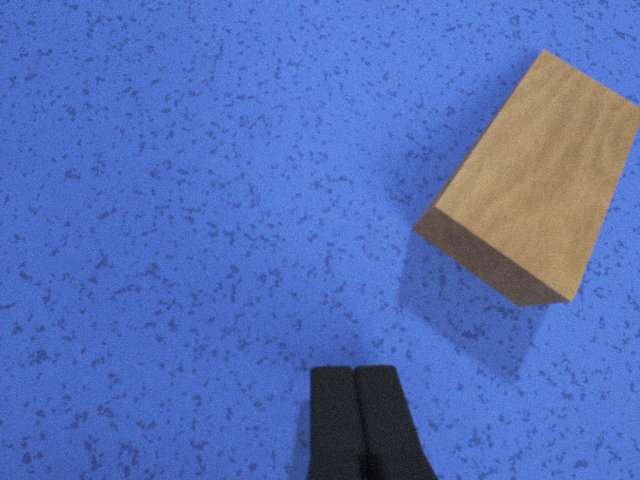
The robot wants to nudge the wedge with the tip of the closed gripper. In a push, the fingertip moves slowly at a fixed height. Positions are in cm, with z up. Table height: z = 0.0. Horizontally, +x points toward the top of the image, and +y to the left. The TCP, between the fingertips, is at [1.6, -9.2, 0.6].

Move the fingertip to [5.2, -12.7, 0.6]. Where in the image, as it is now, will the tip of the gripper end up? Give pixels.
[478, 238]

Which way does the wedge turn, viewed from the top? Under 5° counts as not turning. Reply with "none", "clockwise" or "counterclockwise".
none

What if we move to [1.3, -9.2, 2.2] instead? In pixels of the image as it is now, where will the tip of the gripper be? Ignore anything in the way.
[361, 409]
